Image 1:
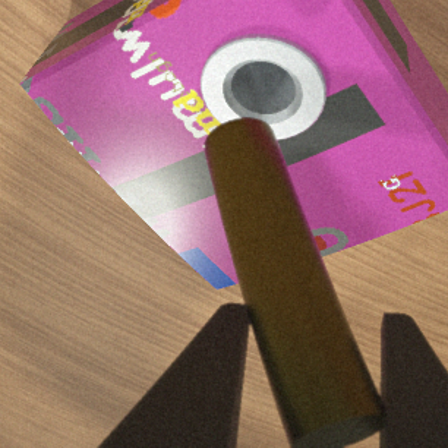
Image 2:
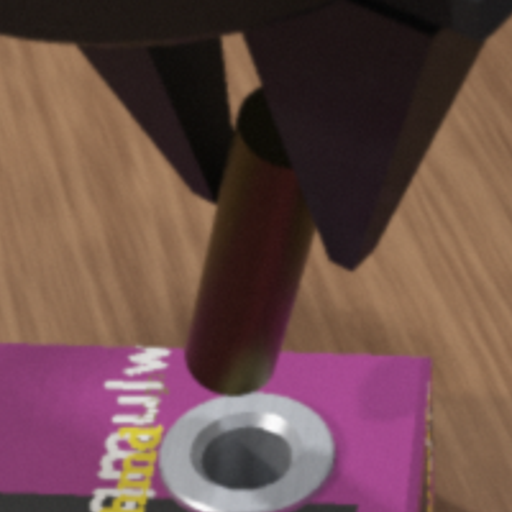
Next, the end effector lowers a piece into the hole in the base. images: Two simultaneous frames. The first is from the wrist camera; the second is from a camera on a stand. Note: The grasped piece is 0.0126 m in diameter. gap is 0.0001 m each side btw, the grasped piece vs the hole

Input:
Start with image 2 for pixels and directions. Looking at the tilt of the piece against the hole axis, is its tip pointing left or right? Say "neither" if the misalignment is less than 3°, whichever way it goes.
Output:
Left
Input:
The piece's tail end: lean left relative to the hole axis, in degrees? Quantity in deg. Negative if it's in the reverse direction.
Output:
-10.2
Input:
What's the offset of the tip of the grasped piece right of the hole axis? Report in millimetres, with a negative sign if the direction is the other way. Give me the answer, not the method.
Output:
-0.9
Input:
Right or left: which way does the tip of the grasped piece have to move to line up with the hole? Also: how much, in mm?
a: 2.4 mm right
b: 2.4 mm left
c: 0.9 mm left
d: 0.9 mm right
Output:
d
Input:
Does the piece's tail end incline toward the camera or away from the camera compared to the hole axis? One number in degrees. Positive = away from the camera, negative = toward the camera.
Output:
-18.7
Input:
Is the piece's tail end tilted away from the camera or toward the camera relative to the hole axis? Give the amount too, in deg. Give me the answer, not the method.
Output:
18.7° toward
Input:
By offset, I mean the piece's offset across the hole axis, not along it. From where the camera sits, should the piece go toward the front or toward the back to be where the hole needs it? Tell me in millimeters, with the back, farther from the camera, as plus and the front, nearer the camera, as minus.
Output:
-1.7 mm
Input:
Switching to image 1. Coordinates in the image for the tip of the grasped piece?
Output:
(239, 143)
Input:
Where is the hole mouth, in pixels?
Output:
(262, 92)
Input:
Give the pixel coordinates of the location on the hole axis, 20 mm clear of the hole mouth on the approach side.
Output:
(247, 161)
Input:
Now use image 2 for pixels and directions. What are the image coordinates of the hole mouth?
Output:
(246, 450)
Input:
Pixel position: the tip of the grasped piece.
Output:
(230, 356)
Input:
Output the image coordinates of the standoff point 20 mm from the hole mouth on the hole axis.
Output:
(236, 343)
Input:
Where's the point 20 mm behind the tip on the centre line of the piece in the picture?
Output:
(251, 278)
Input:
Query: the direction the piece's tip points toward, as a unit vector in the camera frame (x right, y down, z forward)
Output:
[-0.24, 0.52, 0.82]
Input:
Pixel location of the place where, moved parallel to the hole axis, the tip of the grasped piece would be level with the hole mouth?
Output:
(239, 442)
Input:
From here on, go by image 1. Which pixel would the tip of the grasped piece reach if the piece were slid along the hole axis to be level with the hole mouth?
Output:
(252, 89)
